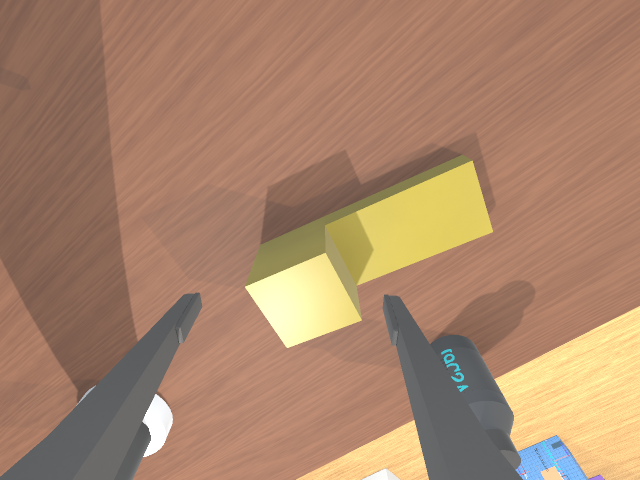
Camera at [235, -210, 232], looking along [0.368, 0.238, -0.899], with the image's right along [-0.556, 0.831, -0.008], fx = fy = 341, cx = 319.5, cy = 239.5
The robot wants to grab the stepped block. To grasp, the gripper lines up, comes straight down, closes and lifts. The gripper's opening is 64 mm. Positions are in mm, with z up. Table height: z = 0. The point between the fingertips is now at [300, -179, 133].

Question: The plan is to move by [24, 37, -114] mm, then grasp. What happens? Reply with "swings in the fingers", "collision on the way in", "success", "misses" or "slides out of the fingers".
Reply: collision on the way in

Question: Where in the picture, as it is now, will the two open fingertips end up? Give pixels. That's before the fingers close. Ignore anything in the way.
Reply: [286, 249] and [377, 250]

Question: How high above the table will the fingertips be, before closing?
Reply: 19 mm

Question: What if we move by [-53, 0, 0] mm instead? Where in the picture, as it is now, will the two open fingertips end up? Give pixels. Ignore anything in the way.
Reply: [277, 178] and [494, 180]

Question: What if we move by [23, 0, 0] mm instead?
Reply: [175, 341] and [344, 343]

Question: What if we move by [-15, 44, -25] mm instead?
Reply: [328, 287] and [476, 288]

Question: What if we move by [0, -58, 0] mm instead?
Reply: [30, 213] and [235, 215]
